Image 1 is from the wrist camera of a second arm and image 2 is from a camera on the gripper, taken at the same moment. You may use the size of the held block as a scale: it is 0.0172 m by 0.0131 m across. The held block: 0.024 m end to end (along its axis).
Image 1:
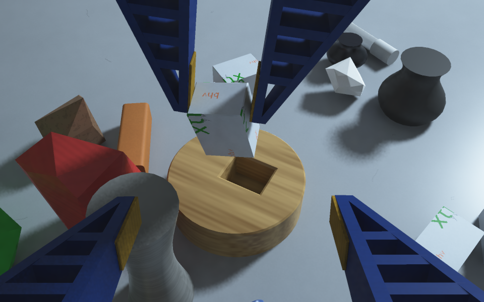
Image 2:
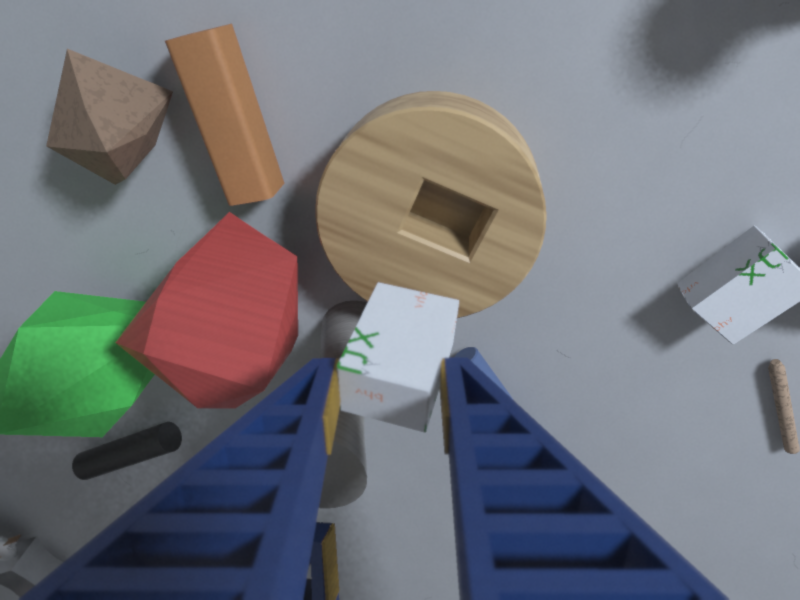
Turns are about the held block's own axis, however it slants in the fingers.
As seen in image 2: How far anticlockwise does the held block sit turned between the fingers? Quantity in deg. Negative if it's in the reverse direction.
-3

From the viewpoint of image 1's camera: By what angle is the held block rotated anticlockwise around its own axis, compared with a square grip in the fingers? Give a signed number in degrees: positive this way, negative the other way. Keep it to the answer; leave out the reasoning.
-3

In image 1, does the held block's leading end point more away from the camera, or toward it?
away

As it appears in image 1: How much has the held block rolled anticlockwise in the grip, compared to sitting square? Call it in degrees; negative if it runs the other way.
-3

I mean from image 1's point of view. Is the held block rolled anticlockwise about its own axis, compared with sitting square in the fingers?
no
